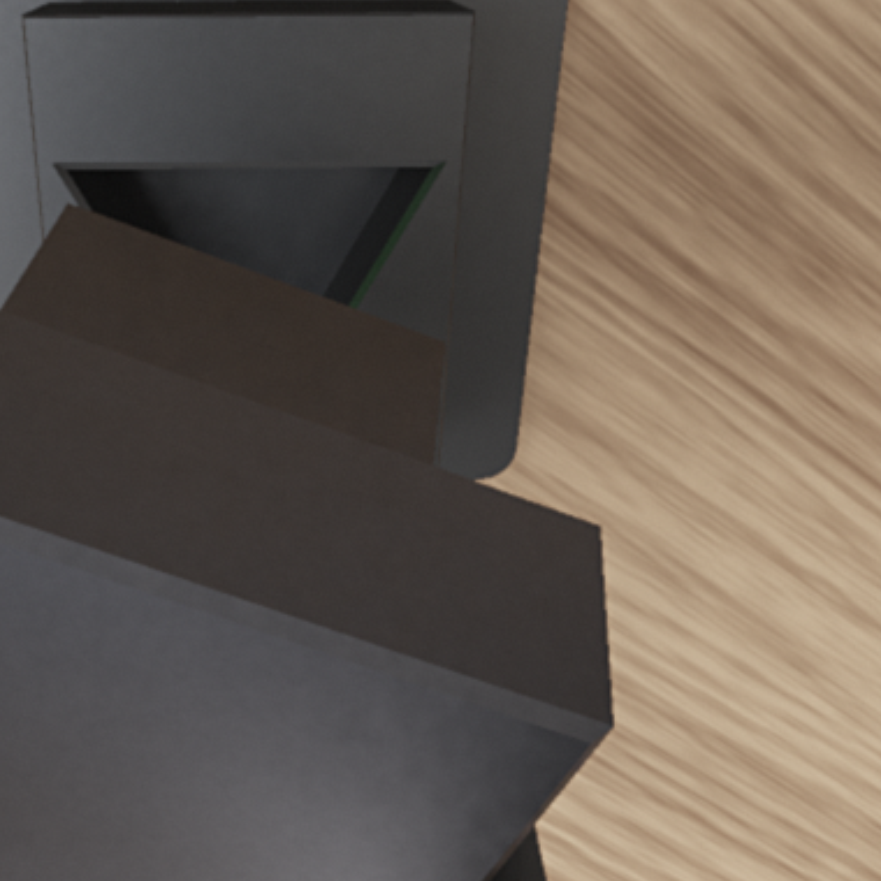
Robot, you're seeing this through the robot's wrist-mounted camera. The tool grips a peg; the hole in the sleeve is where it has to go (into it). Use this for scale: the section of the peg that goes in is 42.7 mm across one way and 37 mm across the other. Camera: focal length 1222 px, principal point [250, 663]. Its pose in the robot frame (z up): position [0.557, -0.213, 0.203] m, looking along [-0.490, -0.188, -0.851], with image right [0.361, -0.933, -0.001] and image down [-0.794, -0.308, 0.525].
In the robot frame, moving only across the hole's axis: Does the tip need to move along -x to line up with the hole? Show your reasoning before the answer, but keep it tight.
Move right ≈ 2.3 mm, along [0.36, -0.93, 0.00]
Move toward the bottom of the picture ≈ -0.2 mm, along [-0.93, -0.36, 0.00]
x: 2.3 × 0.36 + -0.2 × -0.93 = 1.0 mm
Final answer: no
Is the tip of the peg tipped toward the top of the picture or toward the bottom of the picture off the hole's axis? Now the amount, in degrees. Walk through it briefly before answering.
Tip at [229, 363]
50 mm back along its center line: [127, 664]
If it were straight, that would be at [219, 561]
The difference has a component of 114.1 px toward the bottom of the picture
At about 10.57 px/mm, that's 114.1 / 10.57 = 10.8 mm
Its tail end leans asin(10.8 / 50) = 12° that way, so its tip points toward the top of the picture
Final answer: 12° up
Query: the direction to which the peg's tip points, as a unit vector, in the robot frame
[0.26, -0.07, -0.96]
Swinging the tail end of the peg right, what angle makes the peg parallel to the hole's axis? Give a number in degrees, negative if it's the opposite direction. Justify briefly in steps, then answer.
Tip at [229, 363]
50 mm back along its center line: [127, 664]
If it were straight, that would be at [219, 561]
The difference has a component of 97.4 px left
At about 12.12 px/mm, that's 97.4 / 12.12 = 8.0 mm
Its tail end leans asin(8.0 / 50) = 9° that way, so its tip points right
Final answer: 9
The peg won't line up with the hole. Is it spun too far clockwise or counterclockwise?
It's spun 18° too far clockwise.
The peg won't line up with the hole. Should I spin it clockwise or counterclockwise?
Spin it 18° counterclockwise.
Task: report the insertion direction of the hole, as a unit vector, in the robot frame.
[0.00, 0.00, -1.00]
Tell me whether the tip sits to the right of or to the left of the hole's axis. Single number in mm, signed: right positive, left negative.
-2.3
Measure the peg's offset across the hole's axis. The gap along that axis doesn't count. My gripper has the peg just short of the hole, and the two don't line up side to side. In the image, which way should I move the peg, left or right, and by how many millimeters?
Right, 2.3 mm
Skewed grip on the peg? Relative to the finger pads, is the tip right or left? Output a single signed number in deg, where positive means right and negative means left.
9
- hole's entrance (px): [250, 277]
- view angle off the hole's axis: 14°
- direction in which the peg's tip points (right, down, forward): [0.16, -0.69, 0.71]
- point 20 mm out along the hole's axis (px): [249, 318]
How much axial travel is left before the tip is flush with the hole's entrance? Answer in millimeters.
Unclear from nearly end-on: probably 32 to 51 mm. A side view would settle it.
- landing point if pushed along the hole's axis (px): [233, 279]
